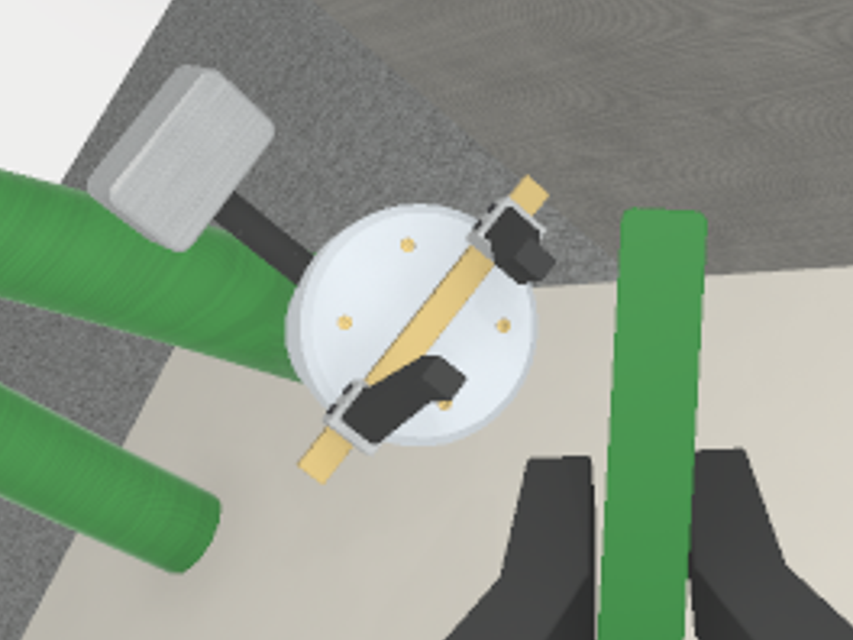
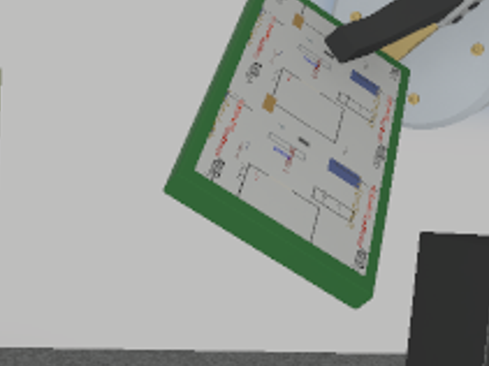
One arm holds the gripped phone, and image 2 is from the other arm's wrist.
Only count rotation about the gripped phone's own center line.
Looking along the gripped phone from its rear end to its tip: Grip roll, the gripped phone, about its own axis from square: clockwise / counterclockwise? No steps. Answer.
Clockwise

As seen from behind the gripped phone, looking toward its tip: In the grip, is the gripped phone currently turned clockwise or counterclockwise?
Clockwise

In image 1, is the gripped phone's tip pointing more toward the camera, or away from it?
Away

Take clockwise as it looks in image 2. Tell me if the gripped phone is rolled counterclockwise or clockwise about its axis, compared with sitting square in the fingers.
Counterclockwise
